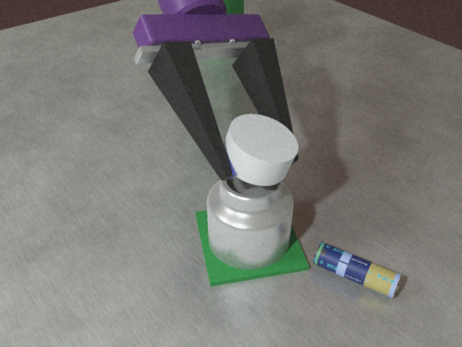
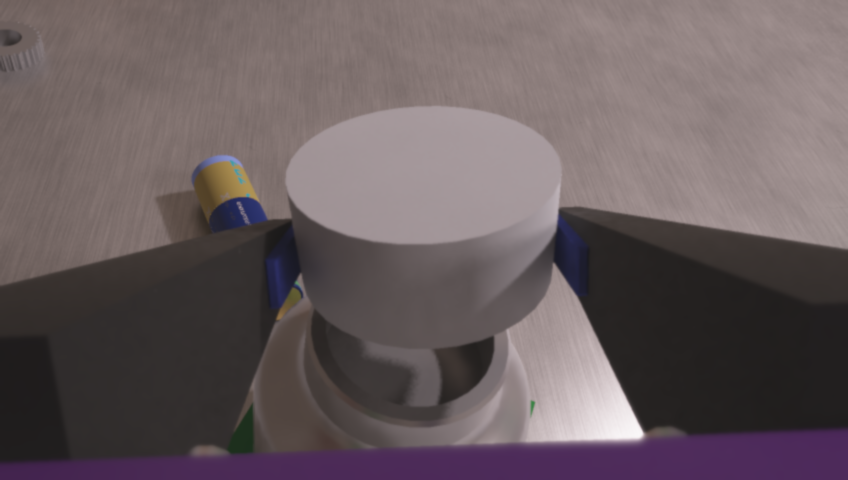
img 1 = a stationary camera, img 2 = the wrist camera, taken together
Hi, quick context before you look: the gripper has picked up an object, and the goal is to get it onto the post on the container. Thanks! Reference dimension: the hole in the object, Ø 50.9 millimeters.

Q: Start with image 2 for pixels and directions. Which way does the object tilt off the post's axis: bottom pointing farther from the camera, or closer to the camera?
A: Closer

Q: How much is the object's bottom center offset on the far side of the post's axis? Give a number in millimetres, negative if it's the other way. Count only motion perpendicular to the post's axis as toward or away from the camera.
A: 3.4

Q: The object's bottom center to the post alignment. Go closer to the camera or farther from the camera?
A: Closer

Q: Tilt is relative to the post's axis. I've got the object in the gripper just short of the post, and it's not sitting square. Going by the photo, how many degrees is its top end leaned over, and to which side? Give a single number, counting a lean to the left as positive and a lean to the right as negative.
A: 14°

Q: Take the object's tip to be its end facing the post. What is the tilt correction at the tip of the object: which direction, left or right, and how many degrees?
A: Left, 14°
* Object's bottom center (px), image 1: x=254, y=160
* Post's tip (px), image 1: x=250, y=178
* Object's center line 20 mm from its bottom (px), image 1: x=262, y=142
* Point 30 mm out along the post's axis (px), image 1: x=251, y=149
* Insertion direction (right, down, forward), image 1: [0.00, 0.77, 0.63]
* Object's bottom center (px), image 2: x=427, y=262
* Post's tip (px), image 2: x=411, y=329
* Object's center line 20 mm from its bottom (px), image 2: x=423, y=185
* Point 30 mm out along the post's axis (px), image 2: x=435, y=247
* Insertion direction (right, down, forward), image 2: [-0.18, 0.67, 0.72]
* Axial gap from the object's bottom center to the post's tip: 21.2 mm
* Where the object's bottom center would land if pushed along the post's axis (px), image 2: x=411, y=318
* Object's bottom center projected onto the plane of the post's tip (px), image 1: x=253, y=180
